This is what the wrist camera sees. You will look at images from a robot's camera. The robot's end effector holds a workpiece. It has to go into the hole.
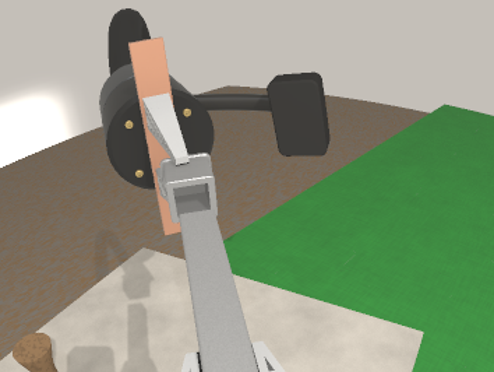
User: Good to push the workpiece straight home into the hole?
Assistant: Yes. It's lined up and straight, so guide it straight in.
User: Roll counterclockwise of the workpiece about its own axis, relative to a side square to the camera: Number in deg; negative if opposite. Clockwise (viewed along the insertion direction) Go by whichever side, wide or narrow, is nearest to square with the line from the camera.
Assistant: -4
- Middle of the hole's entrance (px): (192, 200)
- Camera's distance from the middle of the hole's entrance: 18.9 cm
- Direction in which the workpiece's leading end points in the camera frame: [-0.08, -0.63, 0.77]
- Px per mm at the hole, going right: 2.1
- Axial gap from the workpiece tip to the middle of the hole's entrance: 21.5 mm
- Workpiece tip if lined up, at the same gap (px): (198, 226)
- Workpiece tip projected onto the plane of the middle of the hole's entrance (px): (192, 200)
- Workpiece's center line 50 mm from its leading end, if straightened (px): (216, 312)
